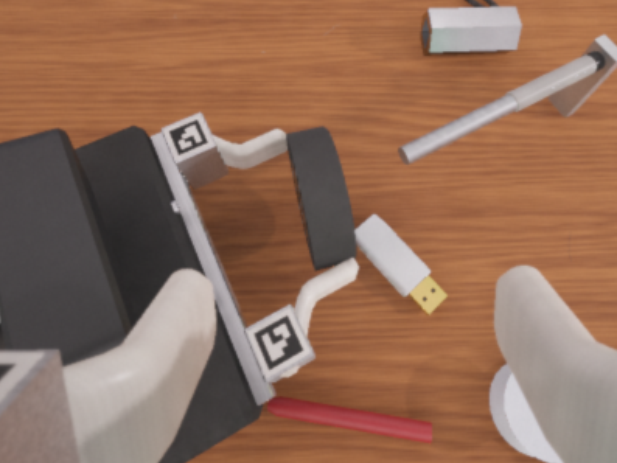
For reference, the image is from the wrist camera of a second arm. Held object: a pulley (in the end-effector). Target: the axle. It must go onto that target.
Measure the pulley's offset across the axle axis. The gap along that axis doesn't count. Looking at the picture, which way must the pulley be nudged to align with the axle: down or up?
Up
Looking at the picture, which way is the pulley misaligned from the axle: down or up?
Down
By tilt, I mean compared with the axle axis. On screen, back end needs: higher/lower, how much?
Lower, 14°
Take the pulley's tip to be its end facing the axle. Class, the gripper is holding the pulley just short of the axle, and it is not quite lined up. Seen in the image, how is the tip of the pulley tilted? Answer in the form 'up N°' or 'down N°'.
down 14°
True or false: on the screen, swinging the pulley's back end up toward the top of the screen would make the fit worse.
True
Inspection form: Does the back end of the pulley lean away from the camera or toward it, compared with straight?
The back end leans 4° away from the camera.
